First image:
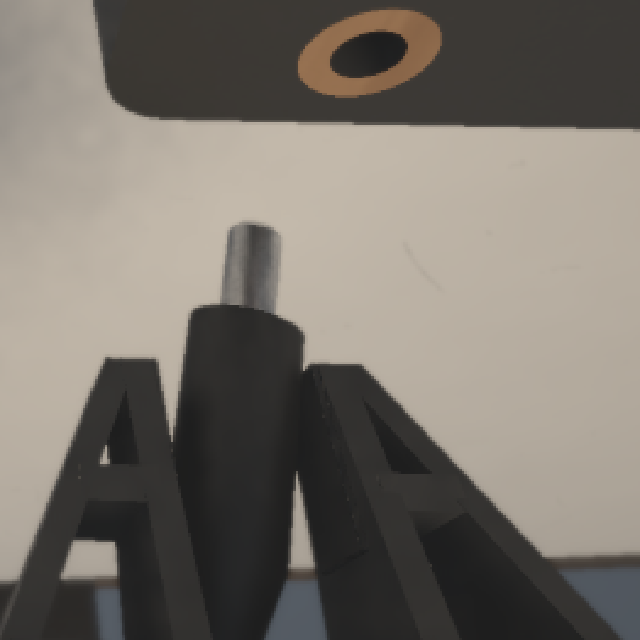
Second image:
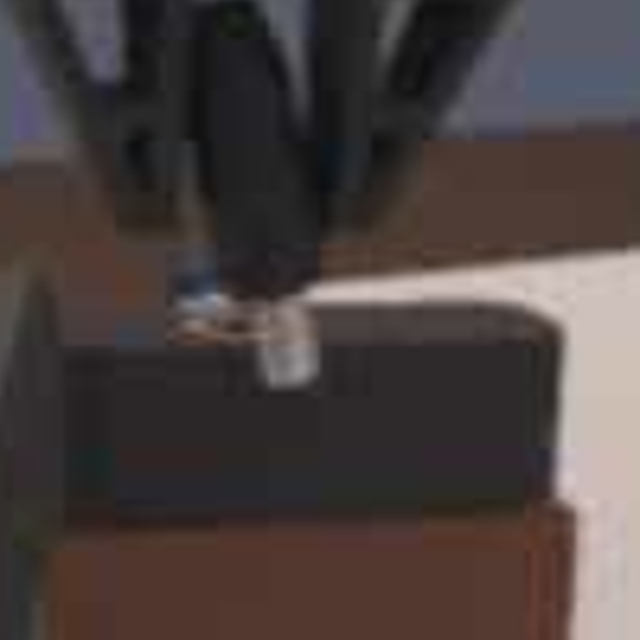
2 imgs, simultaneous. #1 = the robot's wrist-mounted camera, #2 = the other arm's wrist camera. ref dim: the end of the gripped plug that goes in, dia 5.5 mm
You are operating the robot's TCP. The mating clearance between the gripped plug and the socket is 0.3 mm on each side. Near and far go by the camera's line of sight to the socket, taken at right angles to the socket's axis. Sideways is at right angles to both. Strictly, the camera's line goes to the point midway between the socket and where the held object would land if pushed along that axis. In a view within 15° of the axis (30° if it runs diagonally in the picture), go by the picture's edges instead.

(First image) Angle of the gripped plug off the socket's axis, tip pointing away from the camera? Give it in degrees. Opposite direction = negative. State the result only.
-1

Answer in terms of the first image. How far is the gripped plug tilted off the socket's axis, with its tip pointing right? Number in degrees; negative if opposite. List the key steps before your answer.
Tip at (255, 229)
30 mm back along its center line: (225, 526)
If it were straight, that would be at (336, 533)
The difference has a component of 108.0 px left
At about 11.74 px/mm, that's 108.0 / 11.74 = 9.2 mm
Its rear end leans asin(9.2 / 30) = 18° that way, so its tip points right
Answer: +18

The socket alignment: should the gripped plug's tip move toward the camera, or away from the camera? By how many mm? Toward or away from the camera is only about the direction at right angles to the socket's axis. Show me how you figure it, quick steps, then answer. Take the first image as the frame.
The first image: tip at (255, 229), socket at (368, 54)
The second image: tip at (293, 378), socket at (232, 325)
Let g be the gap along the axis, d the offset away from the first image's camera, and s the offset to the right in the first image
s ≈ -14.3 mm
In the first image it looks 14.0 mm out along the axis: 0.8 g + 0.59 d + 0.06 s = 14.0
In the second image it looks -5.1 mm out along the axis: 0.98 g - 0.15 d + 0.15 s = -5.1
Solving: g = 0.7 mm, d = 24.2 mm
Answer: toward, 24.2 mm

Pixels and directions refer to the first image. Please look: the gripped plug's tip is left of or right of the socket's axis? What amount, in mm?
left, 14.3 mm
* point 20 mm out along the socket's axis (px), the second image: (239, 144)
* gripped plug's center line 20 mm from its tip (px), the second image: (256, 195)
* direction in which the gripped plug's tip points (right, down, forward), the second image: [0.17, 0.89, 0.42]
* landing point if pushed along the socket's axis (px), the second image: (292, 386)
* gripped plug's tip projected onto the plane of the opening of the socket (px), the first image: (254, 223)

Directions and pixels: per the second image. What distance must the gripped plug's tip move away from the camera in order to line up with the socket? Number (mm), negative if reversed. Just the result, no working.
+27.2

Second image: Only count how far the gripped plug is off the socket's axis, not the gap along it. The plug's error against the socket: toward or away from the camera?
Toward
